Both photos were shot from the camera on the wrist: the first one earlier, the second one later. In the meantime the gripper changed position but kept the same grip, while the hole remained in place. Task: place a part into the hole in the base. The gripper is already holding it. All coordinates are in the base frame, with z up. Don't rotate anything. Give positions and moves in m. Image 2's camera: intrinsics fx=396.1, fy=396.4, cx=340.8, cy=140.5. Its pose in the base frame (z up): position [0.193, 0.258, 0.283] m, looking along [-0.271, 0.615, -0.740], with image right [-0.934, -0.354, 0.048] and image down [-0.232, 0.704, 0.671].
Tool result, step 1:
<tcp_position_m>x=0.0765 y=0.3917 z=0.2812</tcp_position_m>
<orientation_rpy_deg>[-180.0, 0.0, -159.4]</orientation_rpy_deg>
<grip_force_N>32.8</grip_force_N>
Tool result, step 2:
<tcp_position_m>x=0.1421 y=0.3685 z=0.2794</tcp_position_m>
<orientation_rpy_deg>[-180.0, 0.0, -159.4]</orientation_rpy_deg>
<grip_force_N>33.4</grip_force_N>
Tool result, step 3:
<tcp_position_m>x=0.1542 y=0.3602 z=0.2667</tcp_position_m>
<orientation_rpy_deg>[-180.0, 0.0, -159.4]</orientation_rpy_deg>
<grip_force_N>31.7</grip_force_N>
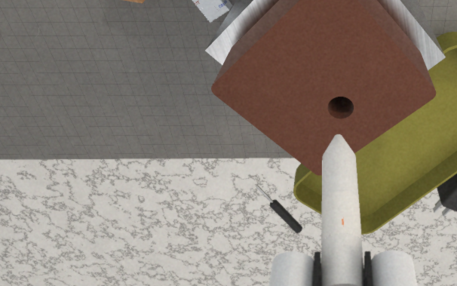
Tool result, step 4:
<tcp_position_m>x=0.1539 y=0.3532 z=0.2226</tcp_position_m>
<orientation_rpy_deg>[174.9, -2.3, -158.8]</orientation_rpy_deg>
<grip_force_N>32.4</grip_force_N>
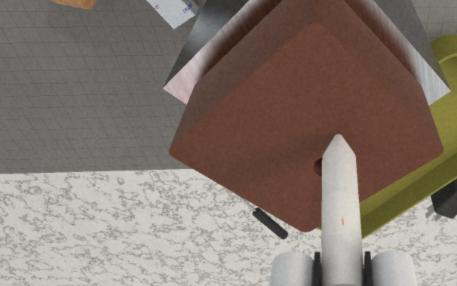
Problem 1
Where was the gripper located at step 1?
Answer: x=0.0765 y=0.3917 z=0.2812
